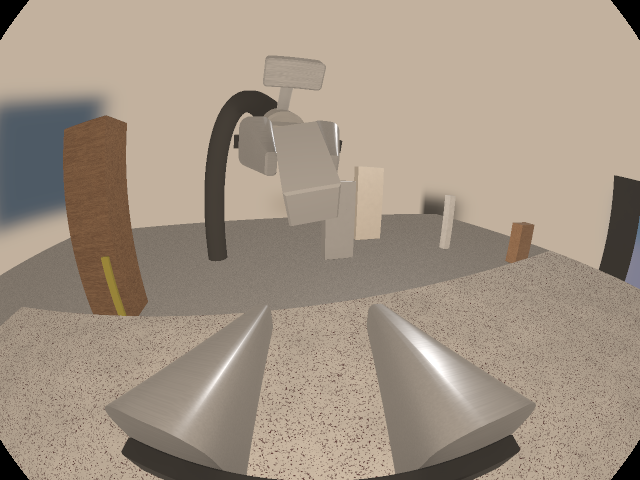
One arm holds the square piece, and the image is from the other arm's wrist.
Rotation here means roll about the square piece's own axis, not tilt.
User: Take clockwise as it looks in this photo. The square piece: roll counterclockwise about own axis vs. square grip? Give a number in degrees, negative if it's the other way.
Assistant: 13
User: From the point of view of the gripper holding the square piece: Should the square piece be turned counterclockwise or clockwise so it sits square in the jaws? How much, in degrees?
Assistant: Counterclockwise, 13°
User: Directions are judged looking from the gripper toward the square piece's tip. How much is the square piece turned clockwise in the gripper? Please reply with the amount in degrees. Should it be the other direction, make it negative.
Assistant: 13
